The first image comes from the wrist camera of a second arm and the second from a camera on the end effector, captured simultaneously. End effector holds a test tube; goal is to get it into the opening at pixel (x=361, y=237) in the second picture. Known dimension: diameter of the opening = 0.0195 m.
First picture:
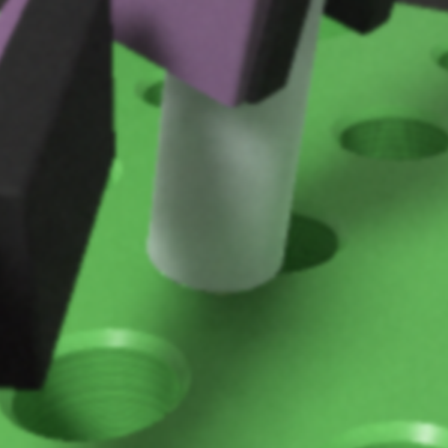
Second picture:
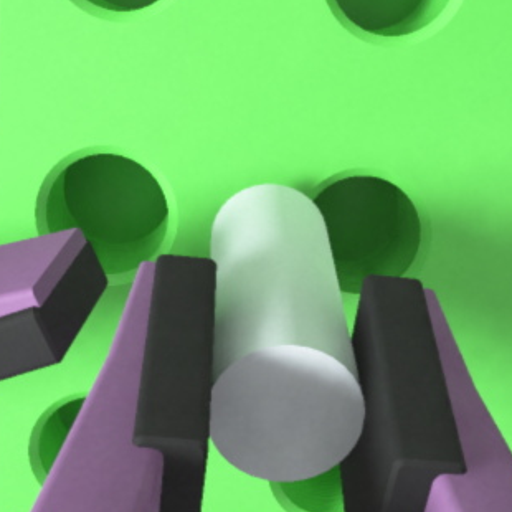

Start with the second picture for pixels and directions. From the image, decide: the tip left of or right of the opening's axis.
left
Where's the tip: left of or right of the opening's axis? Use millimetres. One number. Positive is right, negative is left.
-15.2
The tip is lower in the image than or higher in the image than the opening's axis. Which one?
higher
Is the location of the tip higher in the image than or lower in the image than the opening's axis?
higher
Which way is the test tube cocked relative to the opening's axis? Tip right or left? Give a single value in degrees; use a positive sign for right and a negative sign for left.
0.8
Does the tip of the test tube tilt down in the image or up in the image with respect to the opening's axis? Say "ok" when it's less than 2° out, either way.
up
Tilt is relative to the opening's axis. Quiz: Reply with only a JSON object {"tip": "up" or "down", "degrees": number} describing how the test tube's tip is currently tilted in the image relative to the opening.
{"tip": "up", "degrees": 9.4}
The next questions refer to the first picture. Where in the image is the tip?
[215, 257]
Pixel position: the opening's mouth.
[272, 234]
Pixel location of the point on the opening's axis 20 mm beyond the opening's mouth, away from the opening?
[270, 108]
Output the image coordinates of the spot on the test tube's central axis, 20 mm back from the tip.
[231, 128]
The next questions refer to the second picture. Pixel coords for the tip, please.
[268, 237]
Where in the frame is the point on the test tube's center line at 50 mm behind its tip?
[283, 399]
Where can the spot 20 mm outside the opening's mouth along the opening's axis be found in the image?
[380, 268]
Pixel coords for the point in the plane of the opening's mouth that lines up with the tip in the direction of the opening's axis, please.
[267, 231]
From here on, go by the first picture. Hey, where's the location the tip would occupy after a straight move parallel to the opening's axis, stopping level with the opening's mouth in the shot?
[216, 283]
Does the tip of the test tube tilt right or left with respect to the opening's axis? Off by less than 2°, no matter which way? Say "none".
left
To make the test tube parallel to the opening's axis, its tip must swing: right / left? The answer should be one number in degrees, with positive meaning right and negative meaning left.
7.9
